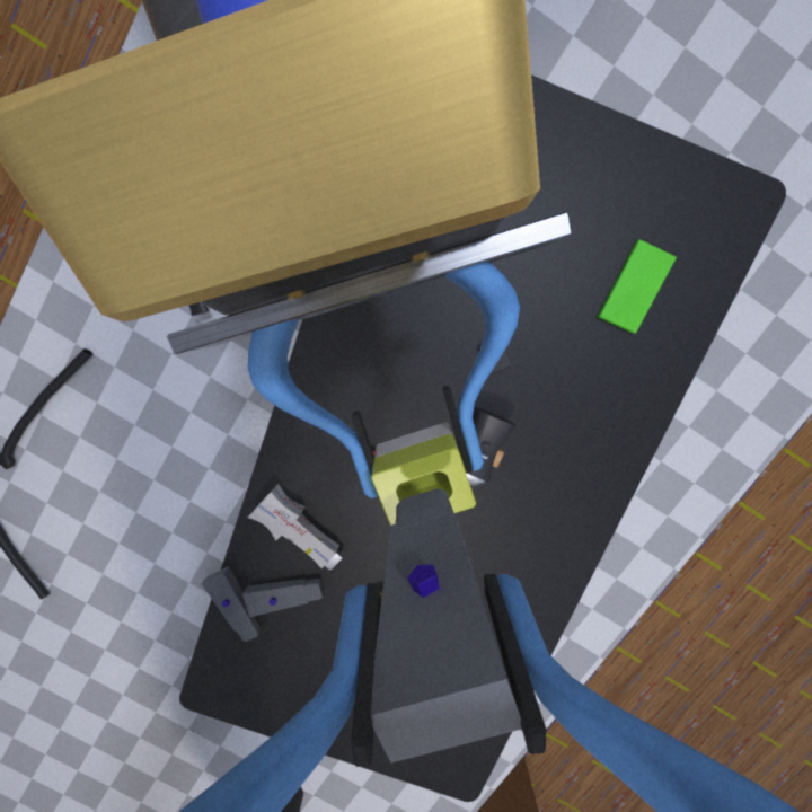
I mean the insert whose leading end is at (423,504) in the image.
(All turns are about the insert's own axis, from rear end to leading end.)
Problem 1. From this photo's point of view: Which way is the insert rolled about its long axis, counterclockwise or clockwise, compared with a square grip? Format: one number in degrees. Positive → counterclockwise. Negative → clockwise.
14
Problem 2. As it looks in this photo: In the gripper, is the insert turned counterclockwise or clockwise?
Counterclockwise
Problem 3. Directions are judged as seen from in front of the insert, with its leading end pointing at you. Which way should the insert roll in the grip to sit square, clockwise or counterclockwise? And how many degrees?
Counterclockwise, 14°
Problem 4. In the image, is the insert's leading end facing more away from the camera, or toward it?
Away
